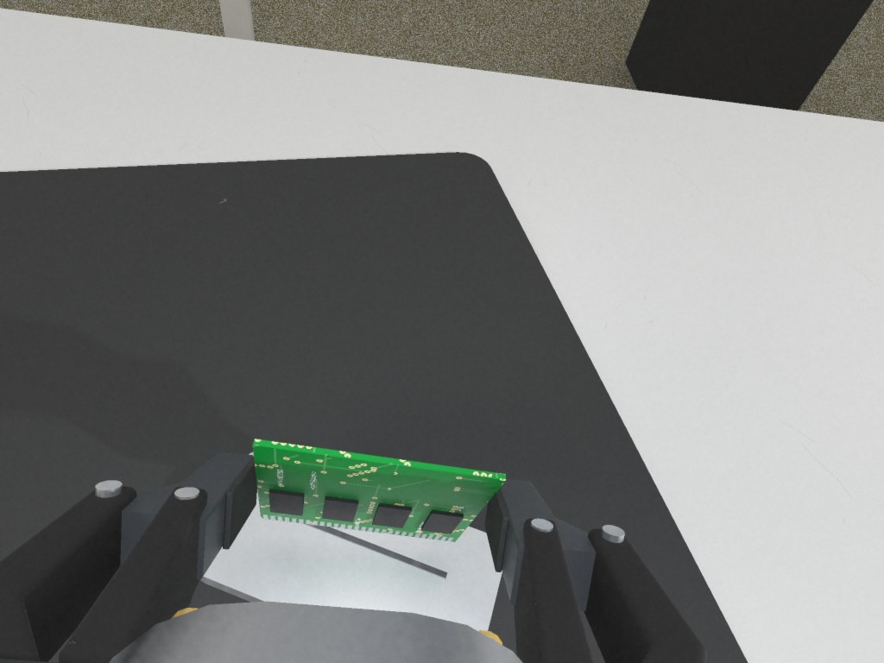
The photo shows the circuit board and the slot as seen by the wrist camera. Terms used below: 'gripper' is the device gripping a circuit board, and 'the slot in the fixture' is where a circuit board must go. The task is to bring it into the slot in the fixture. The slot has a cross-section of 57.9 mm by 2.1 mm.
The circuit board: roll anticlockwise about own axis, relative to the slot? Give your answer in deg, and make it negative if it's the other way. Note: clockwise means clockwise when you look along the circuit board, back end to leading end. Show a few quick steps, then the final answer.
Across its leading end, its midline runs from (264, 516) to (452, 539)
Matched to the slot, that would run from (274, 491) to (447, 564)
So it's rolled about 16° anticlockwise
Answer: +16
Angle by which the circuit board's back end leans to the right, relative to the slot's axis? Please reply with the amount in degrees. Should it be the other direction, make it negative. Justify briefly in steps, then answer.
Leading end at (360, 528)
50 mm back along its center line: (383, 459)
If it were straight, that would be at (366, 452)
The difference has a component of 18.2 px to the right
At about 4.46 px/mm, that's 18.2 / 4.46 = 4.1 mm
Its back end leans asin(4.1 / 50) = 5° that way, so its leading end points to the left
Answer: +5
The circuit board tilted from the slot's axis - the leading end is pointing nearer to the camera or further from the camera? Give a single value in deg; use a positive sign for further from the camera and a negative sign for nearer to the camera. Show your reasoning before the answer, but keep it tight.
If it were straight, the circuit board would be seen about 19° from end-on
It's seen about 18° from end-on
Its back end leans 19 - 18 = 1° nearer to the camera, so its leading end points further from the camera
Answer: +1
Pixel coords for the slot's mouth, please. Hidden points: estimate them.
(359, 542)
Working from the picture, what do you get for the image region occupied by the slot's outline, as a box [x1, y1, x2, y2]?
[275, 506, 446, 578]
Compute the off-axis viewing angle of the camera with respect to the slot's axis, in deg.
18°
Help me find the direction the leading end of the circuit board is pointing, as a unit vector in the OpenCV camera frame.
[-0.22, 0.58, 0.78]
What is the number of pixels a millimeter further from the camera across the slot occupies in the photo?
3.3
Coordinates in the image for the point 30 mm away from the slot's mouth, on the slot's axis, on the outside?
(362, 506)
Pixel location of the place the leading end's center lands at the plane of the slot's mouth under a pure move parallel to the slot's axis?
(359, 542)
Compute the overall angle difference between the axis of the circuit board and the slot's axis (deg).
5°
